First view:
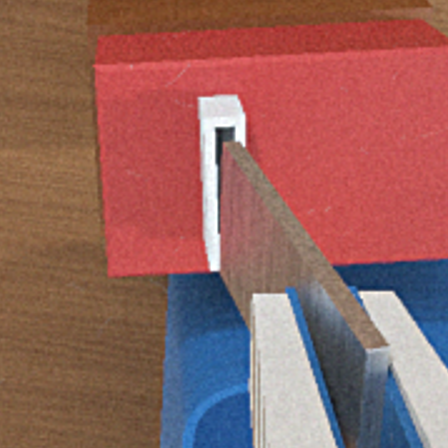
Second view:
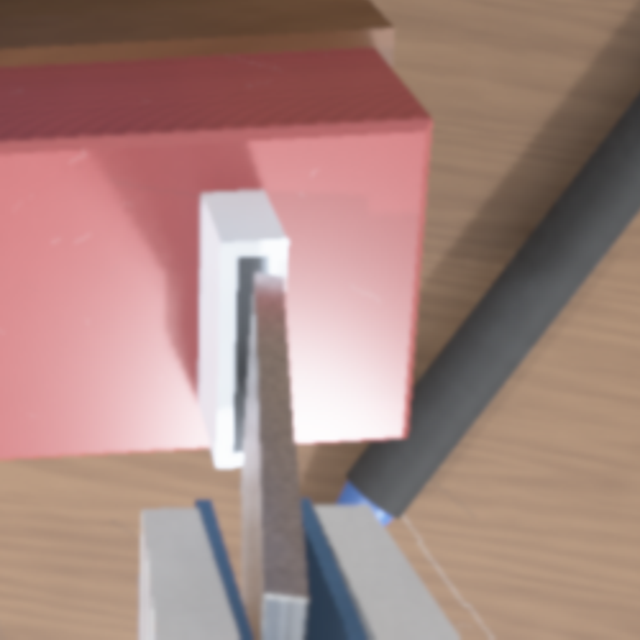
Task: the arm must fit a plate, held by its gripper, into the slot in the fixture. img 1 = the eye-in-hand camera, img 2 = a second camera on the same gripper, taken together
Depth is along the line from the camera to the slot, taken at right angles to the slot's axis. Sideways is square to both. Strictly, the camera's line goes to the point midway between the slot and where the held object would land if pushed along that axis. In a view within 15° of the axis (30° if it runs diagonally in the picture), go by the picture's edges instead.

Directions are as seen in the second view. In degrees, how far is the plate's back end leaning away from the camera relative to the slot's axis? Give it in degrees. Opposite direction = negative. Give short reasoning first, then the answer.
Tip at [261, 380]
30 mm back along its center line: [267, 550]
If it were straight, that would be at [336, 581]
The difference has a component of 43.2 px towards the camera
At about 8.82 px/mm, that's 43.2 / 8.82 = 4.9 mm
Its back end leans asin(4.9 / 30) = 9° that way, so its tip points away from the camera
So: -9

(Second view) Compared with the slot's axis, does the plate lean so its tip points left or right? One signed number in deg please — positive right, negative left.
+9

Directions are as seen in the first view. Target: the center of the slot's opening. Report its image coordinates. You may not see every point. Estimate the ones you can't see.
[227, 194]

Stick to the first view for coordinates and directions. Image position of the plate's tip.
[228, 206]

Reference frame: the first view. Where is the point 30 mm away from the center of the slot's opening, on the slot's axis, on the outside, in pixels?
[249, 283]

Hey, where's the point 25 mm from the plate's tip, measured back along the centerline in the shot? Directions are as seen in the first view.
[281, 293]

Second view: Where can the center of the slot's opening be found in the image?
[250, 357]

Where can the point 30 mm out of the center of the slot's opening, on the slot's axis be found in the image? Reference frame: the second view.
[320, 547]

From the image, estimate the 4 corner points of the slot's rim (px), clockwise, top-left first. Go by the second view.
[237, 256], [270, 254], [263, 452], [232, 454]

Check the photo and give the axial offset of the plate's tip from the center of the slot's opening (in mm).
4.4

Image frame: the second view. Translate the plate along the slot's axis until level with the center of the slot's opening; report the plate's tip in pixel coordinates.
[253, 356]

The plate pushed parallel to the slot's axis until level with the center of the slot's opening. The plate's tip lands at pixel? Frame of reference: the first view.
[225, 195]

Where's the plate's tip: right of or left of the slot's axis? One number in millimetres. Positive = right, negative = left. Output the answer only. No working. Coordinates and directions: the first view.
-0.3
